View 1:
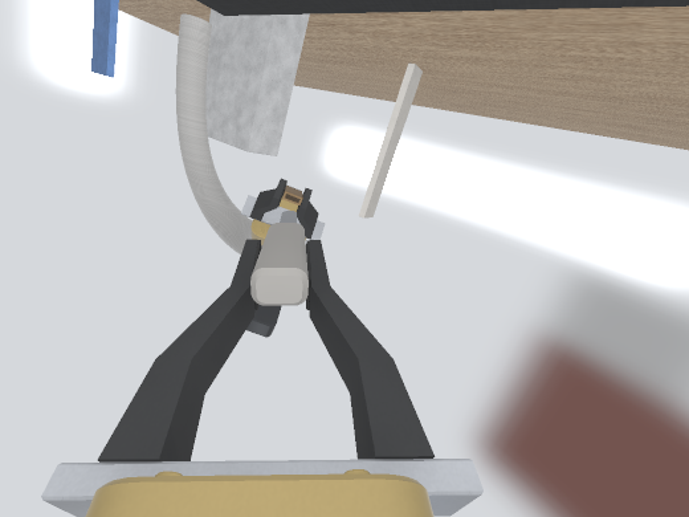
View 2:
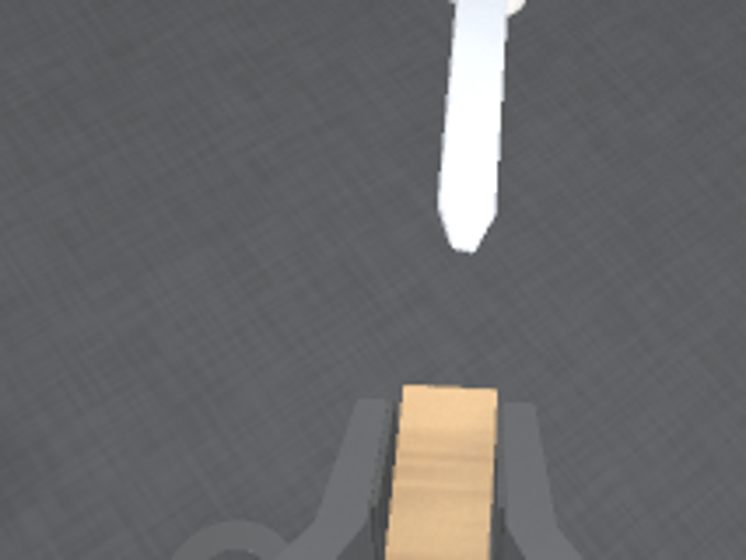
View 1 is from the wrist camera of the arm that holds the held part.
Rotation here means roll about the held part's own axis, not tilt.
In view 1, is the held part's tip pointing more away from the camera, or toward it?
Away

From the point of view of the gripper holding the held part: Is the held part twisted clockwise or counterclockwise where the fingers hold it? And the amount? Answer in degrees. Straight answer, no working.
0°

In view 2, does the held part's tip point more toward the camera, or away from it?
Toward

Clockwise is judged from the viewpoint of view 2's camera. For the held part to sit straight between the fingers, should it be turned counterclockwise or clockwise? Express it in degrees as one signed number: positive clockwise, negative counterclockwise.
0
